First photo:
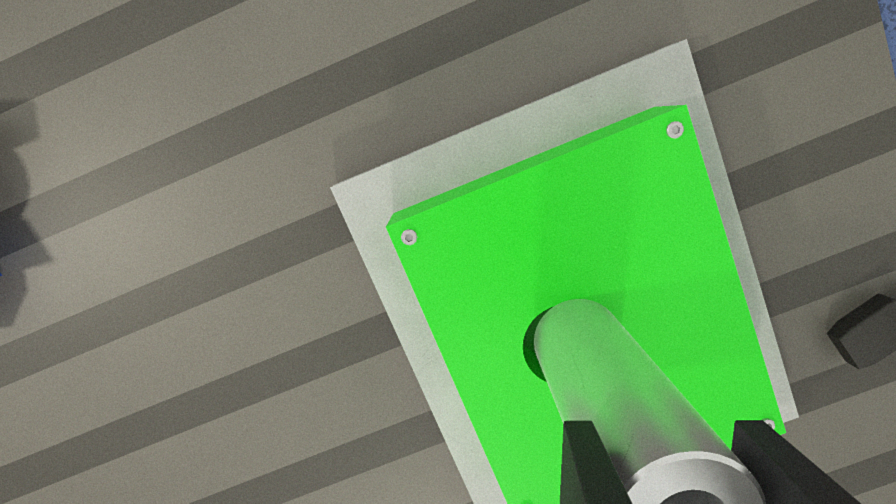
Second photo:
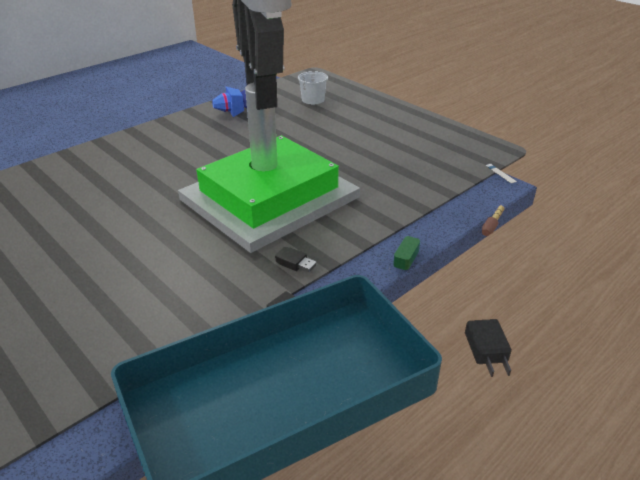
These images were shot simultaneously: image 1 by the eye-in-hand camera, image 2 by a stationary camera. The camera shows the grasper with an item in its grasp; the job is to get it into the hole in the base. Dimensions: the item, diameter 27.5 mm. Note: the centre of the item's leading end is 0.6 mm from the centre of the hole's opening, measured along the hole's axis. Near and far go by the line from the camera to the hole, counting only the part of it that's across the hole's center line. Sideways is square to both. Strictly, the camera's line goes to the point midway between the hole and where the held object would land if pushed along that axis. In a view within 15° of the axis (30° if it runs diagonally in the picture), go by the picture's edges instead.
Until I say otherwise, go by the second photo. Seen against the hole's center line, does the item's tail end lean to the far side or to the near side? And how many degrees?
0°
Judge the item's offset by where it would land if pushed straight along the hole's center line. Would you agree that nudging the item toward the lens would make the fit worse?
Yes
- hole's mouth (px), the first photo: [566, 345]
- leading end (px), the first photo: [577, 340]
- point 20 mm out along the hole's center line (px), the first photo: [580, 372]
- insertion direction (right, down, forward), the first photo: [-0.01, -0.22, 0.97]
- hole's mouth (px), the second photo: [262, 164]
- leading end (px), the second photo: [264, 164]
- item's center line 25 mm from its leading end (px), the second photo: [263, 143]
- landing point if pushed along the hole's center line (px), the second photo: [264, 165]
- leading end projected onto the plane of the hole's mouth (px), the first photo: [576, 339]
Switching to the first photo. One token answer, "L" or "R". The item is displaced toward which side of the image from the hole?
R
